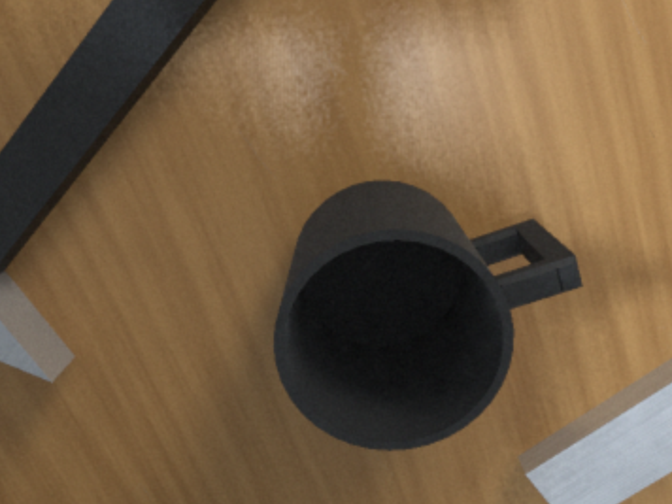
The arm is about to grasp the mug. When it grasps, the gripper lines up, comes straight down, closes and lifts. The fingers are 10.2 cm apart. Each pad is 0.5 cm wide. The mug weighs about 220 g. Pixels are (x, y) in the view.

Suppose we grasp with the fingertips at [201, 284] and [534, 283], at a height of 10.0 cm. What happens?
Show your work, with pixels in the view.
Way in: clear.
Between the pads: nothing. They close 1.0 cm short of it.
Answer: The fingers miss it, and close on air.
